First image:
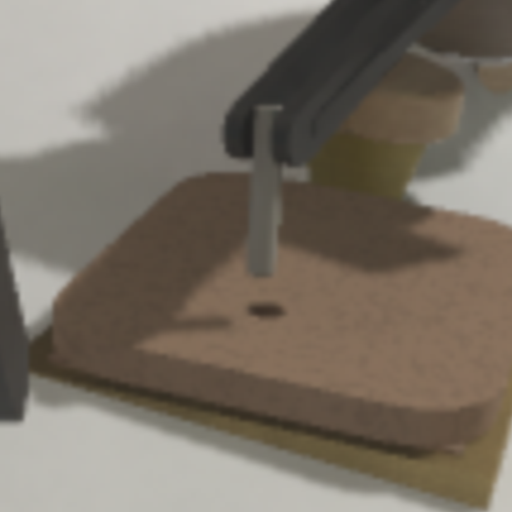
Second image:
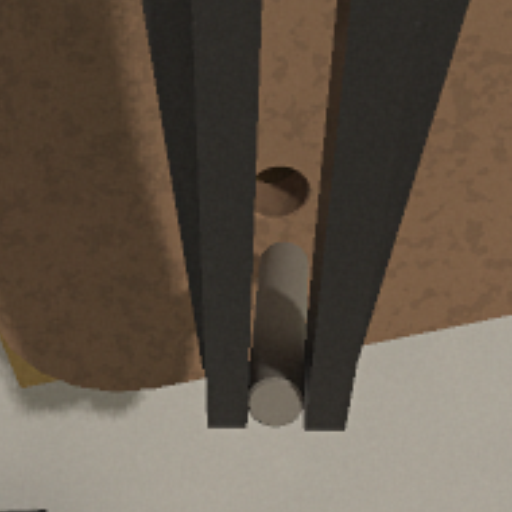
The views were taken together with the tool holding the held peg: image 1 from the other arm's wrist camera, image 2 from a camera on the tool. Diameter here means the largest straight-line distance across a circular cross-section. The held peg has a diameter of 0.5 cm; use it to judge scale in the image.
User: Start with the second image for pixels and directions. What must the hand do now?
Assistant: Swing the held peg's rear end 6° to the right and 14° away from the viewer, pivoting on its tip. Move the held peg 0.6 mm to the right and 3.2 mm toward the viewer. Then slide it straight in.

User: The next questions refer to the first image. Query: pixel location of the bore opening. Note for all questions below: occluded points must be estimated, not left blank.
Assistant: (265, 309)

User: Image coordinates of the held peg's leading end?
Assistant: (260, 275)

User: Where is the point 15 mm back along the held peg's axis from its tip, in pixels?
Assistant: (265, 185)

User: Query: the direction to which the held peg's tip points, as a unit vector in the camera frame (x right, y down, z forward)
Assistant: [-0.05, 0.97, 0.24]

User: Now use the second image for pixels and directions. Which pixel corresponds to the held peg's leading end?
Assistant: (283, 262)

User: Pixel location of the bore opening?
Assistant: (277, 193)

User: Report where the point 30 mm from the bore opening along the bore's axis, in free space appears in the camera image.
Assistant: (312, 387)

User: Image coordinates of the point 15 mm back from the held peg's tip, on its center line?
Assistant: (279, 331)

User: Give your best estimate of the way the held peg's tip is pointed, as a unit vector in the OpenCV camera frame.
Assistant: [0.13, -0.52, 0.85]

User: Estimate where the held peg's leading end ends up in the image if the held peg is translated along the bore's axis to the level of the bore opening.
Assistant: (276, 218)

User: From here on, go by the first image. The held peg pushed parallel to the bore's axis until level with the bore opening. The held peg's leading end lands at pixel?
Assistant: (256, 315)
